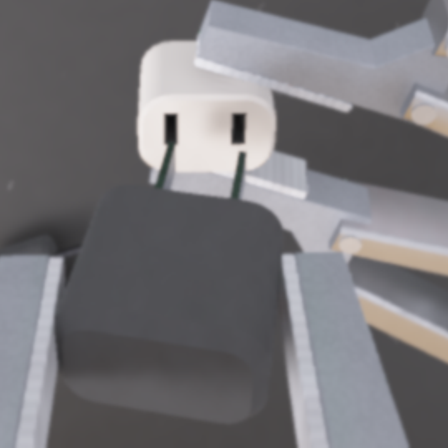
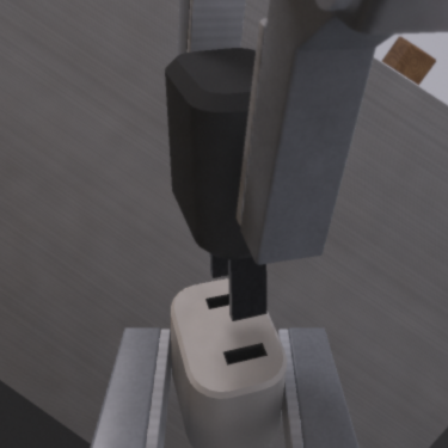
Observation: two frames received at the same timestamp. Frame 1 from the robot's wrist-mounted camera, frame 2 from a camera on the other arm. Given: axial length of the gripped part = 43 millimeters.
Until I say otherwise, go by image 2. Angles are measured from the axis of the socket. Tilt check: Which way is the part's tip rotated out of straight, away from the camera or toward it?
The tip is rotated 10° toward the camera.
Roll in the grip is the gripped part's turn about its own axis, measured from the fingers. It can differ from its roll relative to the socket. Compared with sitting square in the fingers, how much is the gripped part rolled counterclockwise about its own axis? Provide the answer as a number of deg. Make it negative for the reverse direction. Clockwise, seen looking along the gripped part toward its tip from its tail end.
0
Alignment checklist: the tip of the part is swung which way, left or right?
right
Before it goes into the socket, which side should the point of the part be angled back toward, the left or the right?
It should be angled back toward the left.
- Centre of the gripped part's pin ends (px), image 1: (207, 159)
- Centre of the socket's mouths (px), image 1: (204, 129)
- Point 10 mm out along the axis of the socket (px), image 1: (206, 165)
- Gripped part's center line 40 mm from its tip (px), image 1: (161, 356)
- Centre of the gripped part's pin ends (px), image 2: (237, 294)
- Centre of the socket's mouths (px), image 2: (234, 325)
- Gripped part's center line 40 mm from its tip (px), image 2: (232, 86)
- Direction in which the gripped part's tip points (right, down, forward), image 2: [0.03, 0.95, 0.30]
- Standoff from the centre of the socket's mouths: 8 mm
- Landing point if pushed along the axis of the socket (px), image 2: (235, 326)
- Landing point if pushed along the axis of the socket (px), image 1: (205, 128)
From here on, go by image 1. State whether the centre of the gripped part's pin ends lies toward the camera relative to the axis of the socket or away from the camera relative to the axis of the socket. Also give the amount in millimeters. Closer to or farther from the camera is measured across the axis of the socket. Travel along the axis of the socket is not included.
0 mm
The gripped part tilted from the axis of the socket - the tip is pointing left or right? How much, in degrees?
Right, 11°
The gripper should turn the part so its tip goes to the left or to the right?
So the tip goes to the left.
